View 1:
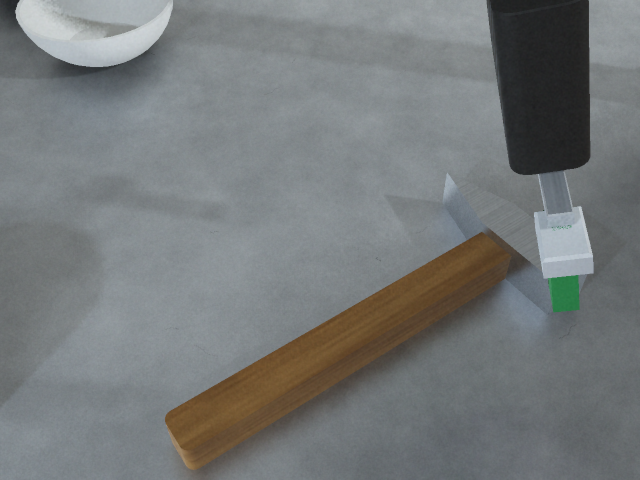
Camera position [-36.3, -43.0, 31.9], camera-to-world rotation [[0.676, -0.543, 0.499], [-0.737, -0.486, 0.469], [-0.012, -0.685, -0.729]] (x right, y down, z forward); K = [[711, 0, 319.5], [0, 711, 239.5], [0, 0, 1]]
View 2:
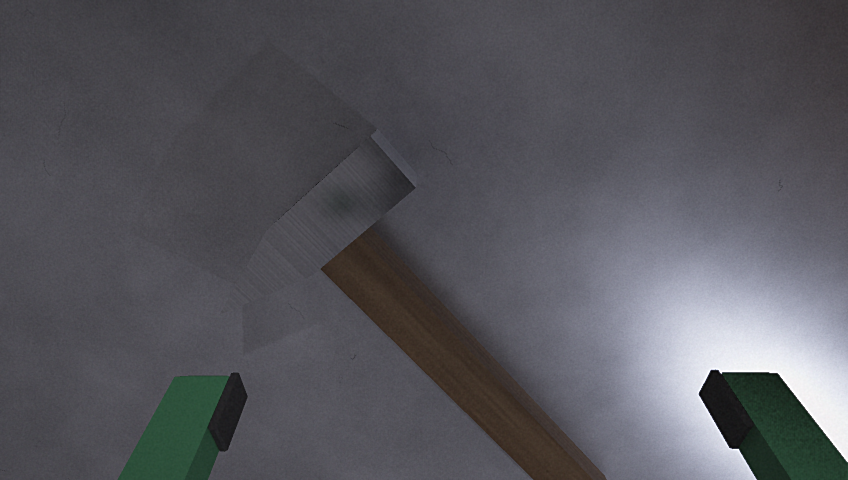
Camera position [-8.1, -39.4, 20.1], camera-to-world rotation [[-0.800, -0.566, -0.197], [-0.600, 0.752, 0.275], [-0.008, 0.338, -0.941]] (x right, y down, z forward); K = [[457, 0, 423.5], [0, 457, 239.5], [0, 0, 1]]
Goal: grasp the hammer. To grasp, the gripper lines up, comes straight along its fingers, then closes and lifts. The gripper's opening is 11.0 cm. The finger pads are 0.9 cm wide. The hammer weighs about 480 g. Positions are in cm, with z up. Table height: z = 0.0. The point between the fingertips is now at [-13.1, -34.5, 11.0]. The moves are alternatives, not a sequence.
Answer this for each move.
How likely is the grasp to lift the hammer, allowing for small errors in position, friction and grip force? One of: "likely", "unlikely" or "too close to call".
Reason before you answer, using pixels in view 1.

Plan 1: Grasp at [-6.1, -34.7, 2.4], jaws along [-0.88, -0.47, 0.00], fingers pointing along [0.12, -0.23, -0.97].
Open fingertips: [575, 311] and [576, 174]
Their height above the table: 2.4 cm
Way in: clear.
The fingers overlap it by 0.4 cm from their tips.
They meet a corner or a slope.
That's too steep for friction to hold.
Answer: unlikely

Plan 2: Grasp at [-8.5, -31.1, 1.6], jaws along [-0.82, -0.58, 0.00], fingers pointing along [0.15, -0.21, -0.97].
Open fingertips: [502, 312] and [493, 175]
Their height above the table: 1.6 cm
Way in: clear.
The fingers overlap it by 1.2 cm from their tips.
They meet a corner or a slope.
That's too steep for friction to hold.
Answer: unlikely
